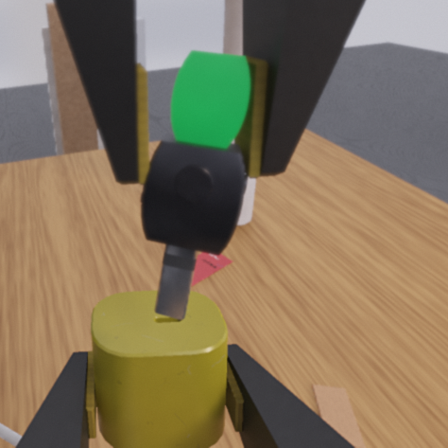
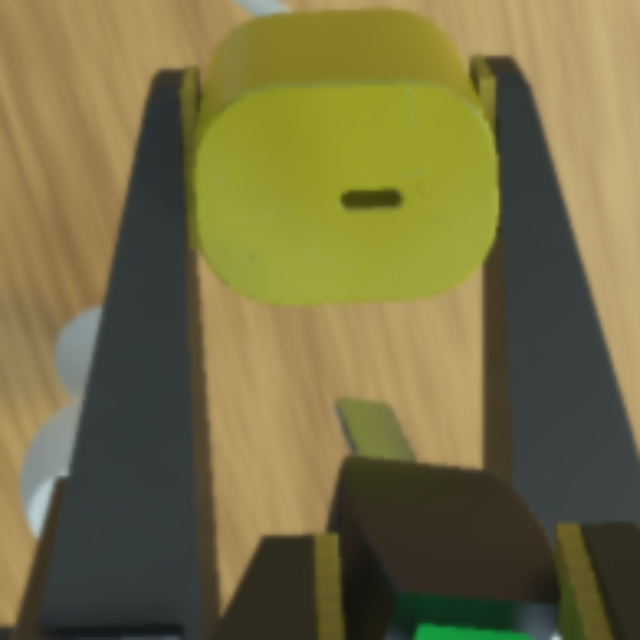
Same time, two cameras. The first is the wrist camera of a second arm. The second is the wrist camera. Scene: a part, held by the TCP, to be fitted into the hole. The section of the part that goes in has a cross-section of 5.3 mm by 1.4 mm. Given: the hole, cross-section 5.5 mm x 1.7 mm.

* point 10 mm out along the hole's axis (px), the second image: (378, 247)
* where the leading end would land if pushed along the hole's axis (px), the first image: (170, 368)
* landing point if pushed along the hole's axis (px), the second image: (355, 342)
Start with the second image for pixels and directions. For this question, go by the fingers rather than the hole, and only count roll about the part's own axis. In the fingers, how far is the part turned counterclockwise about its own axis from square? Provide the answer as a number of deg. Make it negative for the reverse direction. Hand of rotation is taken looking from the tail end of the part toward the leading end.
-15
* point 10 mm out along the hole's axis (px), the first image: (167, 276)
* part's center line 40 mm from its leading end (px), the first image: (214, 72)
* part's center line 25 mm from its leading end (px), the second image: (446, 599)
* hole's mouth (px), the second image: (370, 200)
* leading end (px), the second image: (362, 407)
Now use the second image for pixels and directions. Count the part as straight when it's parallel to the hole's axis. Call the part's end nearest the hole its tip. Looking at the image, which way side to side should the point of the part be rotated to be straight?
Right
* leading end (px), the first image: (169, 314)
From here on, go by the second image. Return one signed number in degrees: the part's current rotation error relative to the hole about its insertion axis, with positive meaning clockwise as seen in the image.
15
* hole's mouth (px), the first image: (167, 318)
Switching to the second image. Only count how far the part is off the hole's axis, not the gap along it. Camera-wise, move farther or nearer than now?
Nearer
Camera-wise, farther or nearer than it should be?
Farther
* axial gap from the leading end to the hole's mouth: 11.1 mm
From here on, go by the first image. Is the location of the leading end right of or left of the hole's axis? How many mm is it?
right, 0.3 mm
